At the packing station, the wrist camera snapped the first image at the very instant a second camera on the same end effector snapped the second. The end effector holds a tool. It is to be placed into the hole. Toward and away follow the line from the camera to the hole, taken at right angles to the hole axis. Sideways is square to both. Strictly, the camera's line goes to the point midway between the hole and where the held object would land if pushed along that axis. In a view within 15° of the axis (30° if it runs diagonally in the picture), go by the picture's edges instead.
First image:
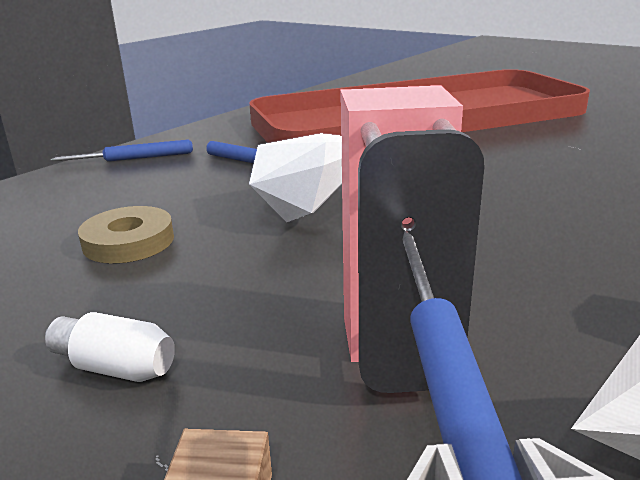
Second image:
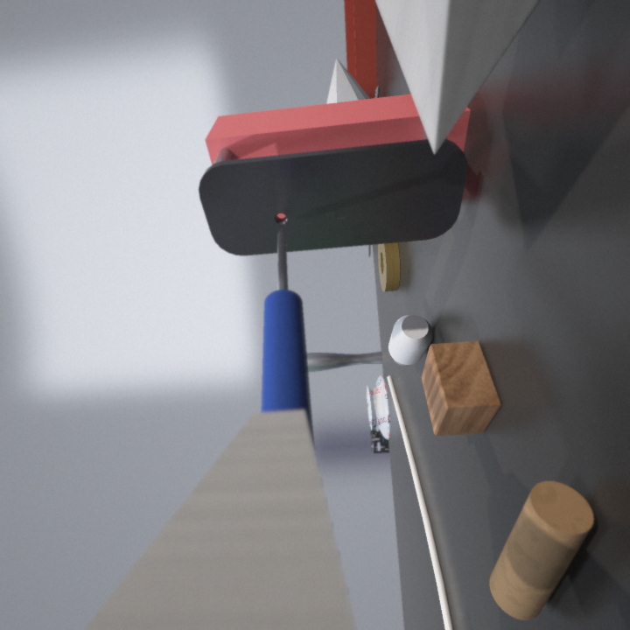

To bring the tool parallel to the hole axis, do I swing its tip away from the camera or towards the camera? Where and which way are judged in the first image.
Away

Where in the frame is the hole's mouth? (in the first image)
[408, 223]

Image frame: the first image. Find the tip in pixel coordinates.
[405, 231]

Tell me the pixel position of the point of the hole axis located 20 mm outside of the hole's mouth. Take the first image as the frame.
[424, 261]

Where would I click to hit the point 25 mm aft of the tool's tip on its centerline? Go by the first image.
[424, 288]

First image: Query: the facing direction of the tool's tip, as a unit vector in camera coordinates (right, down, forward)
[-0.04, -0.51, 0.86]

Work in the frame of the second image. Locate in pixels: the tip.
[281, 229]

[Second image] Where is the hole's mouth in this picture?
[281, 218]

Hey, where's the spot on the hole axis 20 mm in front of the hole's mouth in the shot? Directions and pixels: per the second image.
[277, 254]

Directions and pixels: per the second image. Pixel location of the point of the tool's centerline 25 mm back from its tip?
[282, 278]

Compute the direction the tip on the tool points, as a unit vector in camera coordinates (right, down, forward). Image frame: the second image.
[-0.06, -0.70, 0.71]

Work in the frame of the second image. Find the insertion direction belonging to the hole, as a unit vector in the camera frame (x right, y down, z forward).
[0.00, -0.69, 0.72]

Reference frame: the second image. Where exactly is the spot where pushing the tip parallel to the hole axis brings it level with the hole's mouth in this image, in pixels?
[282, 222]

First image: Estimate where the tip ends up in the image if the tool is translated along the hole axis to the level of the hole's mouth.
[402, 224]

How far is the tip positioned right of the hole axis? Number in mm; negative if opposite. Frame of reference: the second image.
+0.5

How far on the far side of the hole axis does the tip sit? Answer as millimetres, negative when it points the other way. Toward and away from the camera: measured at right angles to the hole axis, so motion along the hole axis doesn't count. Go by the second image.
+1.5
